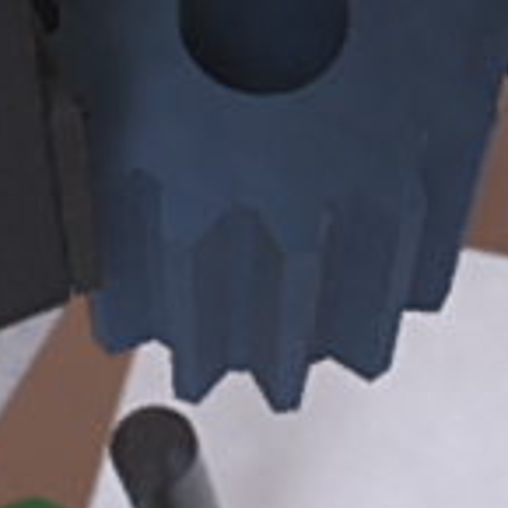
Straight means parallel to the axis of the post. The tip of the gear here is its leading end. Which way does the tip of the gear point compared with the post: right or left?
Left
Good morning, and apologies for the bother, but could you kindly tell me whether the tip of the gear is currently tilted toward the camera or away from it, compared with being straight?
Away
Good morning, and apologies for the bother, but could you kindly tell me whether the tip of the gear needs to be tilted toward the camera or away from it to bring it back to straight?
Toward
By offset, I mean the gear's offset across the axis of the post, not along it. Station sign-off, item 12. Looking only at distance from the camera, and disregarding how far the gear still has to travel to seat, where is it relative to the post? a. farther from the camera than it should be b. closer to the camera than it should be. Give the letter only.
a
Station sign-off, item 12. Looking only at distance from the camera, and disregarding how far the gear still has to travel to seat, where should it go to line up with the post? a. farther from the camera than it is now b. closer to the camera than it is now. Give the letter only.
b
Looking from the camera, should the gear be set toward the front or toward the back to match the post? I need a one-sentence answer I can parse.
It should be set toward the front.
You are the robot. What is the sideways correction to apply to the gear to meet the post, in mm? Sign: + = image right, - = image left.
-9.6 mm
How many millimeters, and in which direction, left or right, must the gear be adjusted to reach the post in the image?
9.6 mm, left
